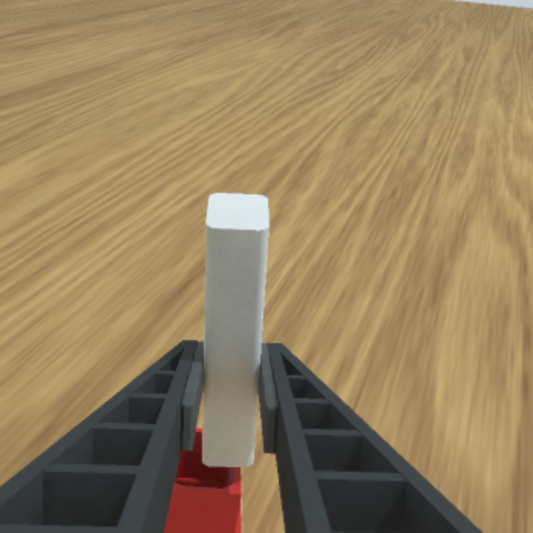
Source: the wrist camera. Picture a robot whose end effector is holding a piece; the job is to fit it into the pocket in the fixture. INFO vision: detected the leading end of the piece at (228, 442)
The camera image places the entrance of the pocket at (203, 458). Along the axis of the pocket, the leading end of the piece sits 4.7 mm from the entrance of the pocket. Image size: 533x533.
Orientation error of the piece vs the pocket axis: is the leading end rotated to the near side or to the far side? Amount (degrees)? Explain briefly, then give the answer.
If it were straight, the piece would be seen about 50° from end-on
It's seen about 46° from end-on
Its back end leans 50 - 46 = 4° to the near side, so its leading end points to the far side
=> far side, 4°
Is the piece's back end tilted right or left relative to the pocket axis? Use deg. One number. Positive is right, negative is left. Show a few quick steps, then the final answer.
Leading end at (228, 442)
50 mm back along its center line: (237, 231)
If it were straight, that would be at (262, 227)
The difference has a component of 24.3 px left
At about 5.6 px/mm, that's 24.3 / 5.6 = 4.3 mm
Its back end leans asin(4.3 / 50) = 5° that way, so its leading end points right
=> -5
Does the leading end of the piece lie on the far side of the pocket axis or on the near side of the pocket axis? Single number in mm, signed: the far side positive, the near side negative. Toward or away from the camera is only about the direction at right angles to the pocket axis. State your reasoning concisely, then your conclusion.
Leading end at (228, 442), pocket at (203, 458)
Gap along the axis ≈ 4.7 mm
Pushed straight in, it lands at (225, 458)
Its miss has a component of 2.7 px to the far side
Scale that way ≈ 3.24 px/mm
Offset = 2.7 / 3.24 = 0.8 mm
=> +0.8
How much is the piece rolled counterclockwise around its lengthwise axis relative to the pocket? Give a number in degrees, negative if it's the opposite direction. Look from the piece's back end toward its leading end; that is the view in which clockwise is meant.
-2
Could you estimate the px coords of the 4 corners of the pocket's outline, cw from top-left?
(175, 430), (233, 434), (235, 489), (170, 484)
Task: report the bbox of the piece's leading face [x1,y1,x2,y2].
[201, 418, 253, 467]
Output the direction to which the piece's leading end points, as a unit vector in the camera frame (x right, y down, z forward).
[-0.06, 0.87, 0.50]
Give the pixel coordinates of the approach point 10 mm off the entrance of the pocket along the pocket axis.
(208, 421)
